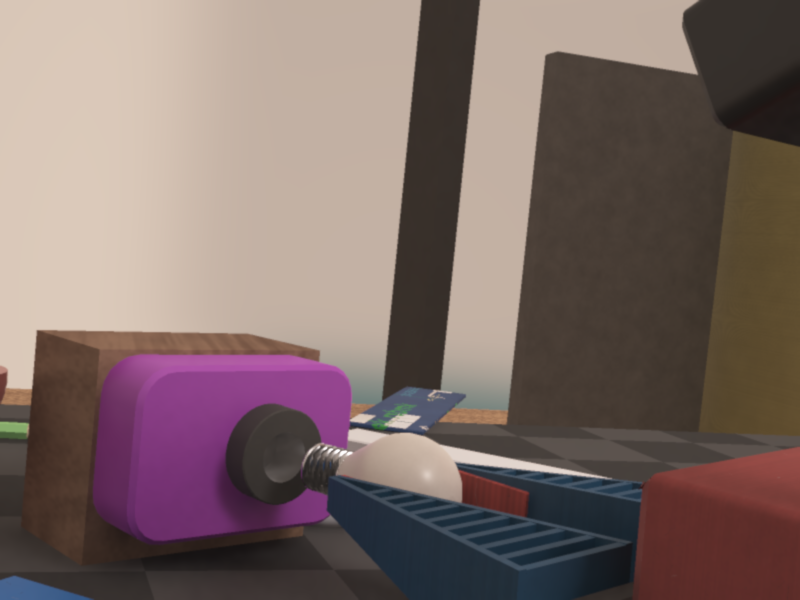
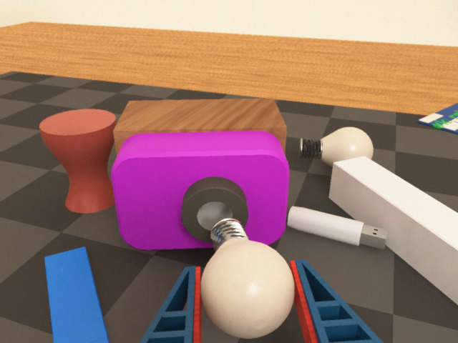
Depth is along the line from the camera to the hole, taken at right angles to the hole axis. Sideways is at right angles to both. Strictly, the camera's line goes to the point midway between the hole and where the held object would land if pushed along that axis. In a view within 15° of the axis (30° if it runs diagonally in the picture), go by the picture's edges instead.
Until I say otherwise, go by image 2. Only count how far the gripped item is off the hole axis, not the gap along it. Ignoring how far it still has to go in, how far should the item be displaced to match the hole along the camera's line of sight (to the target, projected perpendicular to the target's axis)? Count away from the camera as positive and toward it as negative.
-1 mm
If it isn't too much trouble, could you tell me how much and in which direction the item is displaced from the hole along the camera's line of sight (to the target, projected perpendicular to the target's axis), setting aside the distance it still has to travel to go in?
1 mm away from the camera
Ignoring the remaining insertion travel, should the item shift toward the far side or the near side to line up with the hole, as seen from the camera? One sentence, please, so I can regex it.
It should shift toward the near side.
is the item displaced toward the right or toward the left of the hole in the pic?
toward the right
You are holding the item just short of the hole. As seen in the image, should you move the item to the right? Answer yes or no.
No
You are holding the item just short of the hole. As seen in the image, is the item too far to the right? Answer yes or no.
Yes
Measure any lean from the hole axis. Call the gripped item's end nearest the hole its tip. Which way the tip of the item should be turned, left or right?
It should be turned to the right.
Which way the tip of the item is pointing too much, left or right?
It points too much to the left.
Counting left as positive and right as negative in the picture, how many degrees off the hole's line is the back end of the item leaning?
-10°
